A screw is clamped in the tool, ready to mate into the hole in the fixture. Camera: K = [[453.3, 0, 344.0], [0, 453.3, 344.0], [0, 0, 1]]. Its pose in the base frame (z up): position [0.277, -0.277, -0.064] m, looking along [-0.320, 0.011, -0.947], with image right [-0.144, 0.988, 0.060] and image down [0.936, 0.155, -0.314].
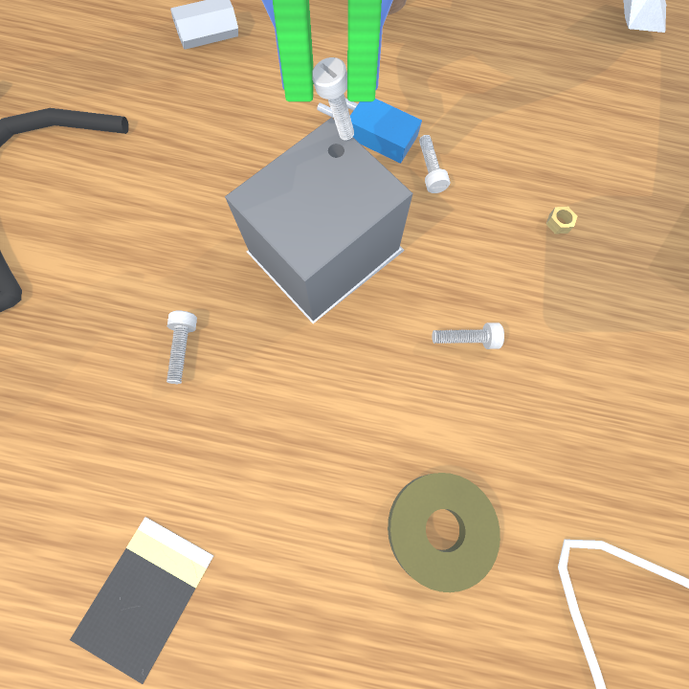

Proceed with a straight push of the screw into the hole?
No. Swing the screw's back end 12.1° right, pivoting on its tip. Shift the screw 3.5 mm left and 5.3 mm to the near side. Then slide it straight in.
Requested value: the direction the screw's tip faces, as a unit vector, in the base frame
[-0.10, 0.26, -0.96]
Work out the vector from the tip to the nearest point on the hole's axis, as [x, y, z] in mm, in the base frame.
[5.7, -2.6, -0.5]
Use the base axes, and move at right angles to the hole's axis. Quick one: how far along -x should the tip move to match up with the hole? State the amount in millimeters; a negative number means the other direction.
-5.7
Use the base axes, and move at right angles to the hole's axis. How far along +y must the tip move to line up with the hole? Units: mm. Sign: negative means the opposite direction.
-2.6
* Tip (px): [346, 133]
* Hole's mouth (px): [336, 150]
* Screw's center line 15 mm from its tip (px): [336, 97]
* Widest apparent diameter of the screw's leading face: 15 px
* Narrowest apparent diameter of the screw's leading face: 12 px
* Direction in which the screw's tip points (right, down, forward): [0.21, 0.25, 0.94]
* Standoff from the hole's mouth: 1.2 mm
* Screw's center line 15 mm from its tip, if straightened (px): [347, 96]
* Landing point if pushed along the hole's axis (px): [346, 136]
